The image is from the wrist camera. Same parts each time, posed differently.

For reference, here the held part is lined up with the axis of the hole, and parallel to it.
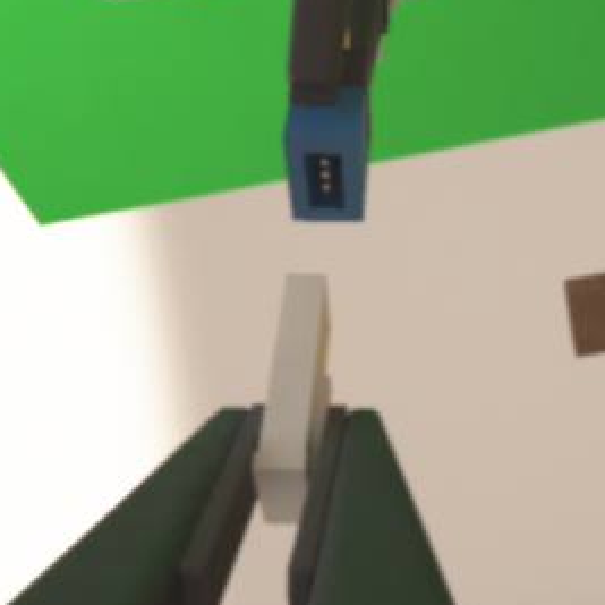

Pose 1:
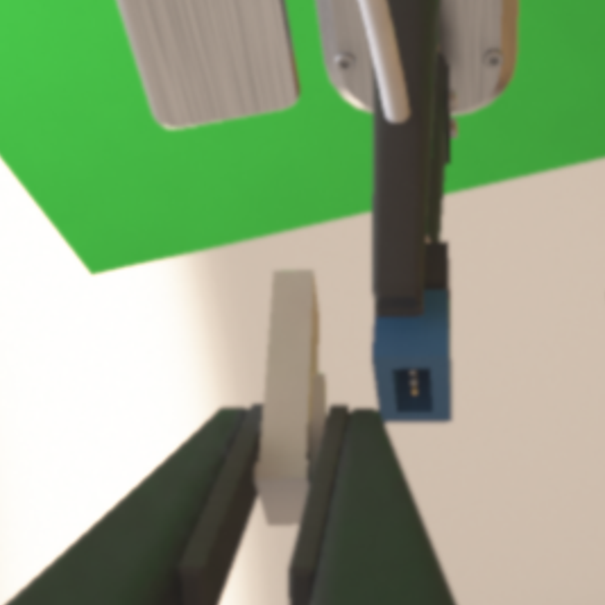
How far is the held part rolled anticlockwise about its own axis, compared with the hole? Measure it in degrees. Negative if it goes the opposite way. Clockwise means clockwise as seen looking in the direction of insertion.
-3
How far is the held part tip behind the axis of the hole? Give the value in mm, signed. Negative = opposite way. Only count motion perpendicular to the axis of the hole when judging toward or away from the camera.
-20.8
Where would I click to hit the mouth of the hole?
(413, 391)
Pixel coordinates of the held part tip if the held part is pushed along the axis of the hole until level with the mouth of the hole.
(297, 289)
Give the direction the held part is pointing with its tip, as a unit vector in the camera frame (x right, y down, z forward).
[-0.06, -0.77, 0.63]

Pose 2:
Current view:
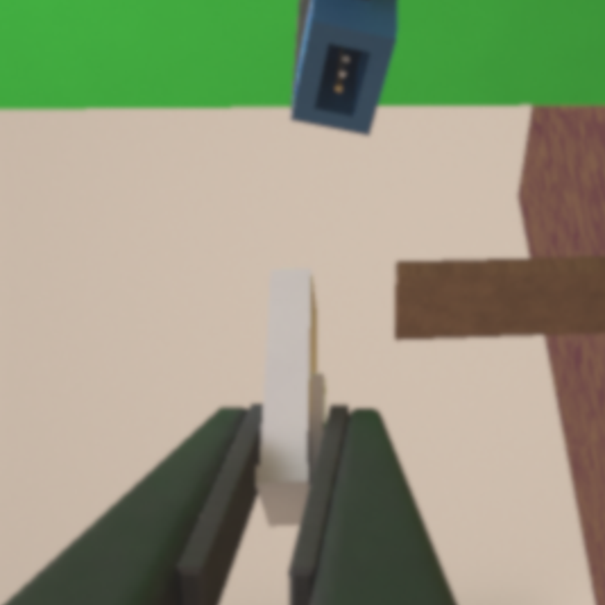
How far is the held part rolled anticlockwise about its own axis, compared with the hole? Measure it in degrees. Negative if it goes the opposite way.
14
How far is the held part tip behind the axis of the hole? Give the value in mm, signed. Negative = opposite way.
17.7
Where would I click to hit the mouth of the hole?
(341, 81)
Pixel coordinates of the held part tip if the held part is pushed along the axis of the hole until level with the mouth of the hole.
(308, 176)
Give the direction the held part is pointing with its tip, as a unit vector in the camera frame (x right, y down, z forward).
[-0.07, -0.79, 0.61]

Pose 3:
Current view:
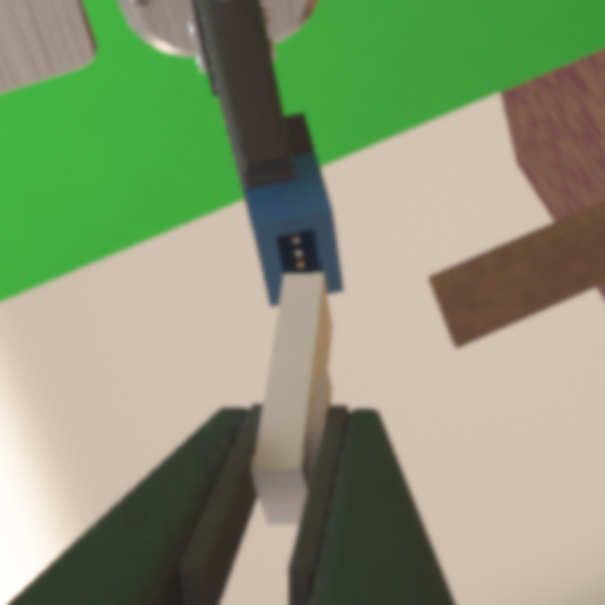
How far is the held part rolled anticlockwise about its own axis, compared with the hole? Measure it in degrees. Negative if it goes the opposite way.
1
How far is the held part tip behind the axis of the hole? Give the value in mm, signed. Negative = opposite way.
-2.8
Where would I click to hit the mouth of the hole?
(300, 260)
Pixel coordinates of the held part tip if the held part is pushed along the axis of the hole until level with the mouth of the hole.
(296, 246)
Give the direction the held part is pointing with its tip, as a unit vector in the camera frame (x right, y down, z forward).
[-0.01, -0.72, 0.70]

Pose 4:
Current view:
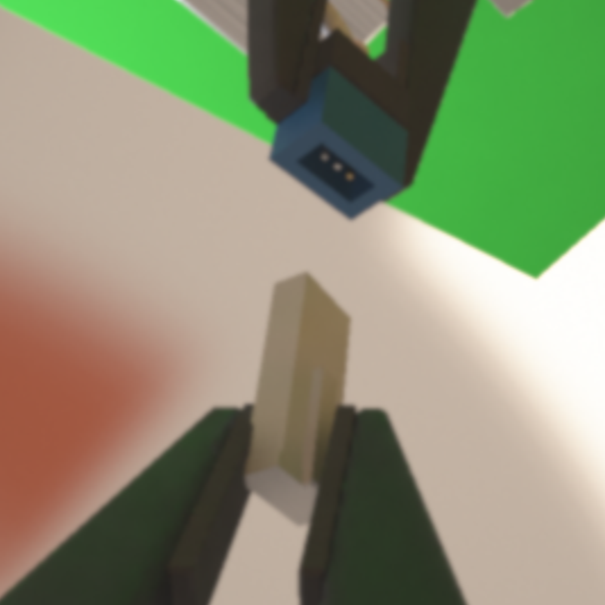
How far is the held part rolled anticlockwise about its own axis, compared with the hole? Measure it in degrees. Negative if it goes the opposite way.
-14
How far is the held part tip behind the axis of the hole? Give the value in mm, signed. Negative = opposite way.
2.0
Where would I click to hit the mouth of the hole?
(336, 173)
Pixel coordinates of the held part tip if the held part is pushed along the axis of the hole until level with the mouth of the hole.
(331, 183)
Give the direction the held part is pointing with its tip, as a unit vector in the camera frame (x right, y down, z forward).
[-0.01, -0.72, 0.70]

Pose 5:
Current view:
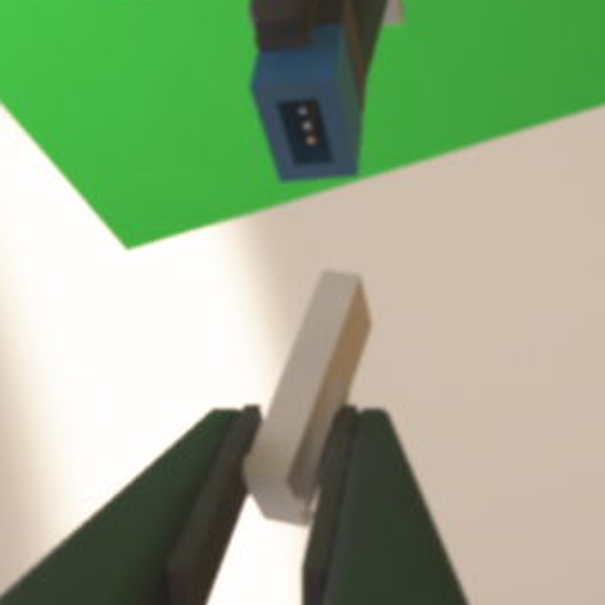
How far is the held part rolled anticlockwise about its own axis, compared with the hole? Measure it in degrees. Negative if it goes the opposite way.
-2
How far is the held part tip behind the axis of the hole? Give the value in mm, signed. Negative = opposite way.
11.5
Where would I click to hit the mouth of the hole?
(305, 133)
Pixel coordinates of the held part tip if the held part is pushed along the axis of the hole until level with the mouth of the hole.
(357, 203)
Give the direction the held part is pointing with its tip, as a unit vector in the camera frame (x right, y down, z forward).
[0.22, -0.75, 0.62]

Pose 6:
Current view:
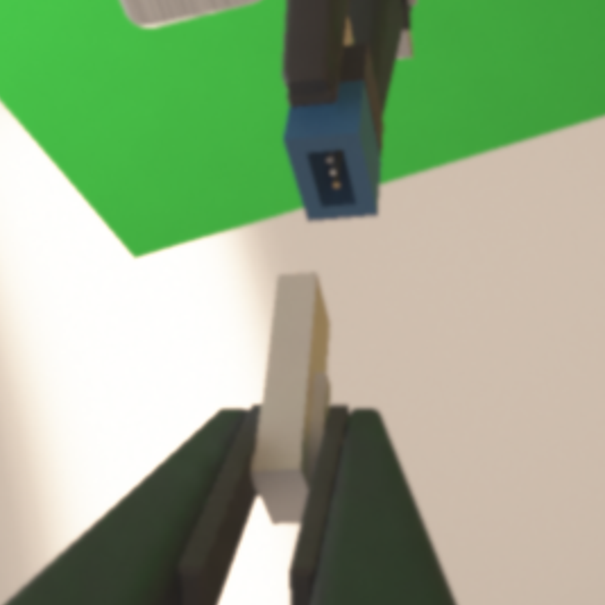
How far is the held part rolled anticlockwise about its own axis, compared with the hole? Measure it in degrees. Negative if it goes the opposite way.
-2
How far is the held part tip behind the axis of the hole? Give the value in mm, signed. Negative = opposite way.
-0.3
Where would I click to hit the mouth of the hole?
(332, 179)
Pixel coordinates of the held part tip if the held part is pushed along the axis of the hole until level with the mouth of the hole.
(321, 176)
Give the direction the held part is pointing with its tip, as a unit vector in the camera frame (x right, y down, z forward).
[-0.03, -0.73, 0.69]

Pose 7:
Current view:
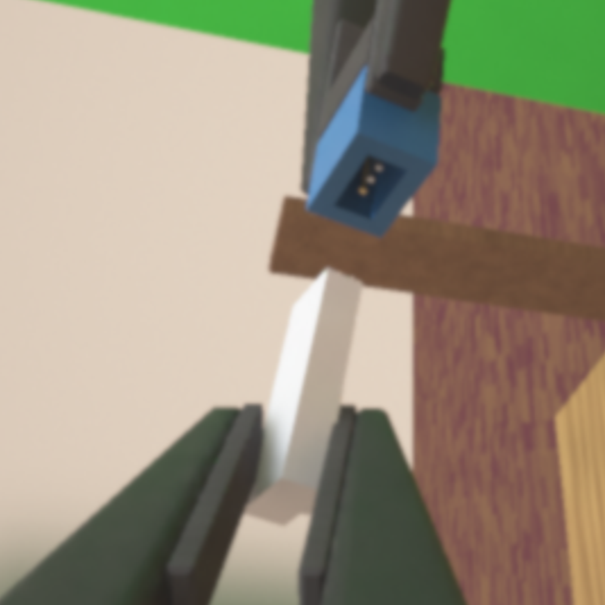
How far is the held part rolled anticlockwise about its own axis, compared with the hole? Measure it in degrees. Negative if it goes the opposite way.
-3
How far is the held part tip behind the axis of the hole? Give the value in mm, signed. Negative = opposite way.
10.4
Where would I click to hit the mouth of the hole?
(369, 188)
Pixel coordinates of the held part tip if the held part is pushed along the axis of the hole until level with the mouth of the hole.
(336, 235)
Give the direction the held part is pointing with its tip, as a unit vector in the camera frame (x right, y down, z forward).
[0.09, -0.77, 0.63]
